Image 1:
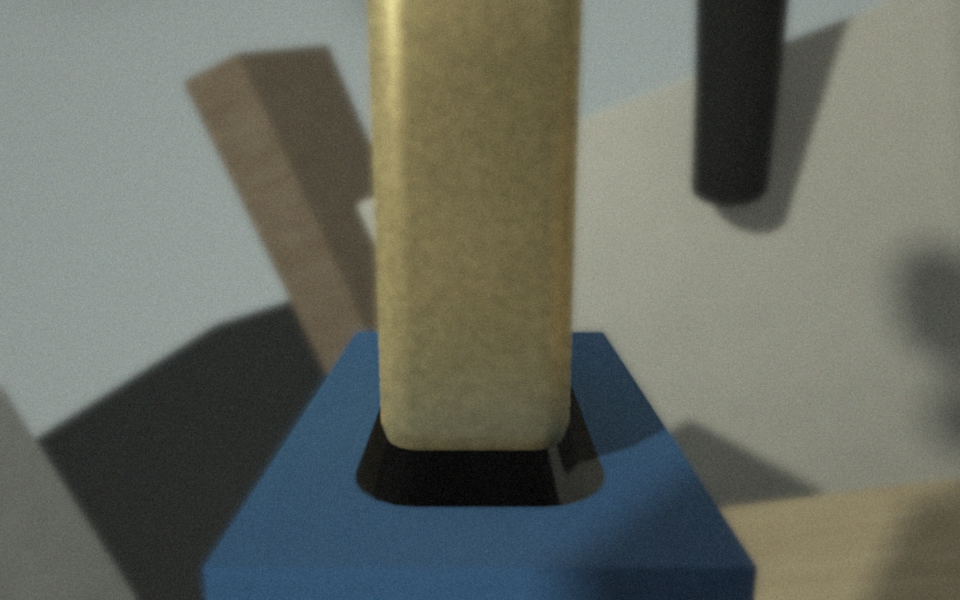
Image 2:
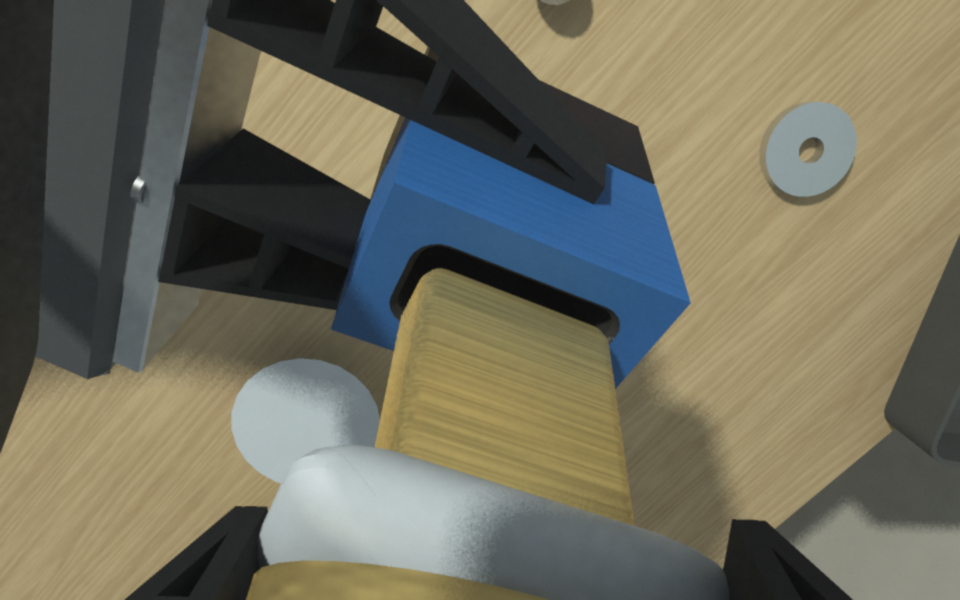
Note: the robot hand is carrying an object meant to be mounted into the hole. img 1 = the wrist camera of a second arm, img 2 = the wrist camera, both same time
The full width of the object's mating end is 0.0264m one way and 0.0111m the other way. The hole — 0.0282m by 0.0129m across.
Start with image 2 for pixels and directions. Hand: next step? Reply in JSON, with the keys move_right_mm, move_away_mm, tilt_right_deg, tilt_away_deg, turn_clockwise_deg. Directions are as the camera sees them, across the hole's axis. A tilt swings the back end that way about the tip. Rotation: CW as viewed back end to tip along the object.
{"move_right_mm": 0.0, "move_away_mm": 0.3, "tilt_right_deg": 0, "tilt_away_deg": 0, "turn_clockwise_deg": 0}
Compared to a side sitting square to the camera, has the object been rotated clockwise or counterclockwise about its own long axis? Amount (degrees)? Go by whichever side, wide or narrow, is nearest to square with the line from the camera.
Clockwise, 24.8°
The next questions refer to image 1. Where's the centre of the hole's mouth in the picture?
(480, 404)
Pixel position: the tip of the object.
(476, 376)
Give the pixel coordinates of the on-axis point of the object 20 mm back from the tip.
(475, 98)
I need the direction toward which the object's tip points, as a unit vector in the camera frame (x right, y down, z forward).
[0.00, 0.97, 0.23]
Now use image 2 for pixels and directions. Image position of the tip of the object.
(505, 326)
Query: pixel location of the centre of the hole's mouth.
(505, 316)
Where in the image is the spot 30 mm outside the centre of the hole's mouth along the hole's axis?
(501, 513)
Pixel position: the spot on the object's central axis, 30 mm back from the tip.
(499, 531)
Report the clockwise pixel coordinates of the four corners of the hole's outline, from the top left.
(425, 243), (621, 319), (573, 379), (390, 313)
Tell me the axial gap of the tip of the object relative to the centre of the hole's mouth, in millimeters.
2 mm
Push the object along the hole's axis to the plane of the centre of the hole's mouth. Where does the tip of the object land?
(505, 315)
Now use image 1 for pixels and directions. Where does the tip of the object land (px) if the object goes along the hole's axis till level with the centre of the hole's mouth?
(476, 404)
